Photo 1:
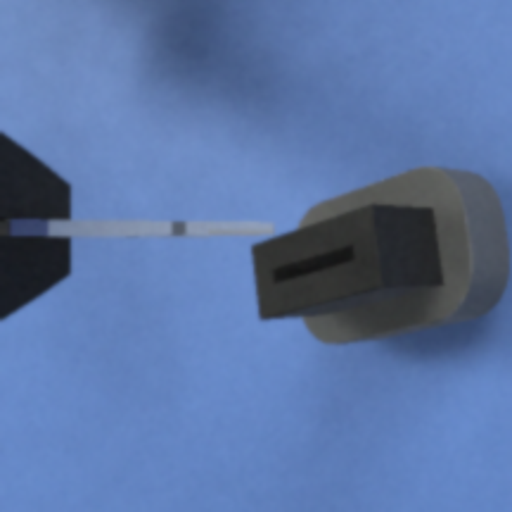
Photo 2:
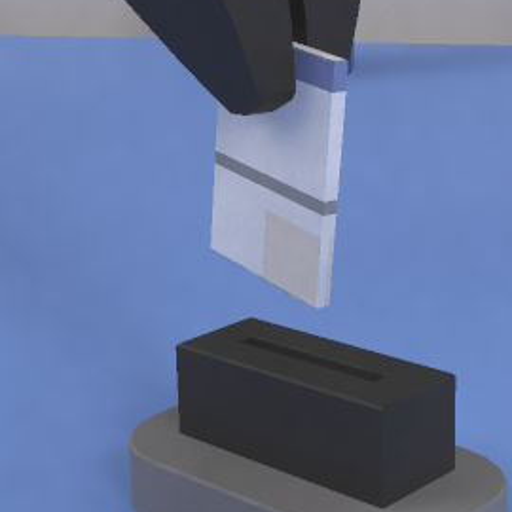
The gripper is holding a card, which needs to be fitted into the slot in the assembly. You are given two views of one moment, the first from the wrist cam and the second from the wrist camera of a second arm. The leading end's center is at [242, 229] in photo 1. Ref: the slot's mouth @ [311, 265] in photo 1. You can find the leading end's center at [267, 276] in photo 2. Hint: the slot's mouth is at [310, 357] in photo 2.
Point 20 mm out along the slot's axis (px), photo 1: [193, 266]
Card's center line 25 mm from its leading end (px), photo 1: [50, 229]
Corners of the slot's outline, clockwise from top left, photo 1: [271, 269], [351, 245], [353, 260], [273, 283]
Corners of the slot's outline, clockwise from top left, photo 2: [238, 341], [252, 335], [387, 375], [374, 381]
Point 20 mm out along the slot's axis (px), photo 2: [307, 216]
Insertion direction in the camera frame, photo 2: [0.03, 0.97, 0.25]
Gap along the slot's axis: 12.8 mm
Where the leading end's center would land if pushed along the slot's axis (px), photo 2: [269, 367]
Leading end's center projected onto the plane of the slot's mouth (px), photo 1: [313, 231]
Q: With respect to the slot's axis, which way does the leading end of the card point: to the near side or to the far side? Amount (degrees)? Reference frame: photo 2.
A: Far side, 4.6°
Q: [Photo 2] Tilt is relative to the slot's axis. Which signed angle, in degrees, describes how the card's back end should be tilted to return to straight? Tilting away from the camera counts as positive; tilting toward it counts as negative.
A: +4.6°
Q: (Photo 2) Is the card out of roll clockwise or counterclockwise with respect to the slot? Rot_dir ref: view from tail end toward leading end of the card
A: Clockwise
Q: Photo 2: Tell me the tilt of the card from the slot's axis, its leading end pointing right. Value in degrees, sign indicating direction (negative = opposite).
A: -5.0
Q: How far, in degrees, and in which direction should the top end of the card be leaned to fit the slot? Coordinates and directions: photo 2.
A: 5.0° to the left
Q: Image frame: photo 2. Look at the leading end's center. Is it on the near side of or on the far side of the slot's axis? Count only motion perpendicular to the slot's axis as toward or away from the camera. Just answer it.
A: Near side
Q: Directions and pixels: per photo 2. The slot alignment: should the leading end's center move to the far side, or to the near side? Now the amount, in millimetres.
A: Far side, 3.3 mm
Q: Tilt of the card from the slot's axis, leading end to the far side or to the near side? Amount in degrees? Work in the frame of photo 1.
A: Near side, 6.6°
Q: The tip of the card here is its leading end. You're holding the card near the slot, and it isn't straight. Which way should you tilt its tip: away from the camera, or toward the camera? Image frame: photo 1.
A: away
